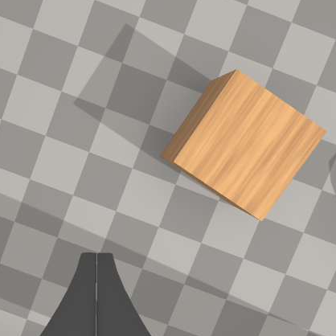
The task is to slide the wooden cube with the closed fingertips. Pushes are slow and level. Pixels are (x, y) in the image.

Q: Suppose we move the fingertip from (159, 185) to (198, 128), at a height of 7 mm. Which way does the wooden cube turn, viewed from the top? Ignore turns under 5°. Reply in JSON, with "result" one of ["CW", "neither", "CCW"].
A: {"result": "CW"}

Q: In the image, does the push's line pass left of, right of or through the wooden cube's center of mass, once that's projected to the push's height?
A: Left of it

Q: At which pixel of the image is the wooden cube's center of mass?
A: (234, 145)
